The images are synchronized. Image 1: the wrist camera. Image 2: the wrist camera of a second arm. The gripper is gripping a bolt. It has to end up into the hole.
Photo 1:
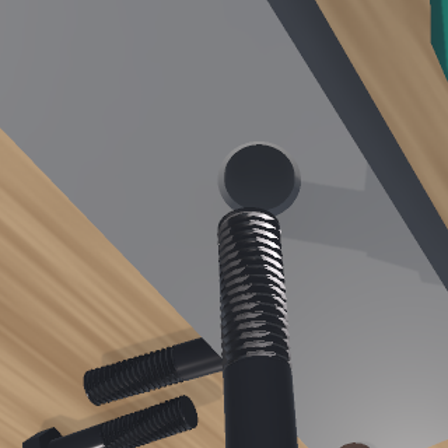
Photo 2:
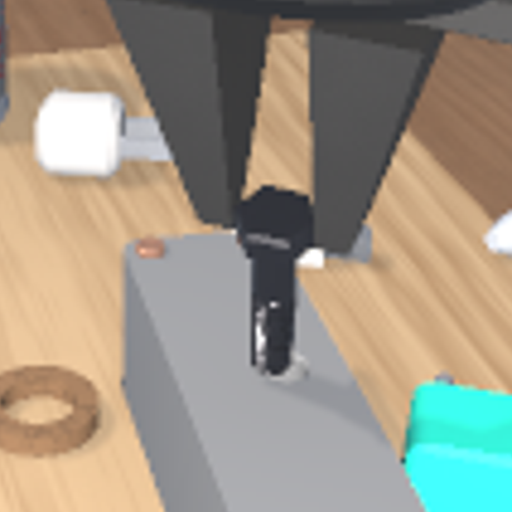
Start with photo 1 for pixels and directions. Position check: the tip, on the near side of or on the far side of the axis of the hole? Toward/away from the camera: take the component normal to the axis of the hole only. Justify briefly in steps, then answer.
Photo 1: tip at (248, 226), hole at (259, 181)
Photo 2: tip at (271, 359), hole at (283, 365)
Let g be the gap along the axis, d the offset away from photo 1's camera, and s the offset to the right in photo 1
s ≈ -1.2 mm
In photo 1 it looks 5.4 mm out along the axis: 0.47 g + 0.88 d + 0.01 s = 5.4
In photo 2 it looks 0.8 mm out along the axis: 0.82 g - 0.55 d - 0.16 s = 0.8
Solving: g = 3.6 mm, d = 4.2 mm
Answer: far side

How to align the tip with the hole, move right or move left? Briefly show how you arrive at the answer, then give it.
Tip at (248, 226), hole at (259, 181)
Gap along the axis ≈ 3.6 mm
Pushed straight in, it lands at (249, 211)
Its miss has a component of 9.6 px left
Scale that way ≈ 7.98 px/mm
Offset = 9.6 / 7.98 = 1.2 mm
Answer: right

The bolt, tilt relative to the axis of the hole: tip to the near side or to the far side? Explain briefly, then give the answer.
Tip at (248, 226)
20 mm back along its center line: (257, 368)
If it were straight, that would be at (245, 328)
The difference has a component of 46.0 px to the far side
At about 7.02 px/mm, that's 46.0 / 7.02 = 6.6 mm
Its rear end leans asin(6.6 / 20) = 19° that way, so its tip points to the near side
Answer: near side

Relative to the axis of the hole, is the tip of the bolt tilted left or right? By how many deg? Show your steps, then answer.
Tip at (248, 226)
20 mm back along its center line: (257, 368)
If it were straight, that would be at (245, 328)
The difference has a component of 12.4 px right
At about 9.18 px/mm, that's 12.4 / 9.18 = 1.4 mm
Its rear end leans asin(1.4 / 20) = 4° that way, so its tip points left
Answer: left, 4 degrees
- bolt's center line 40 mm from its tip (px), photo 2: (276, 214)
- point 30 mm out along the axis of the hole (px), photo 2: (296, 226)
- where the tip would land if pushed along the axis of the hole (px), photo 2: (270, 375)
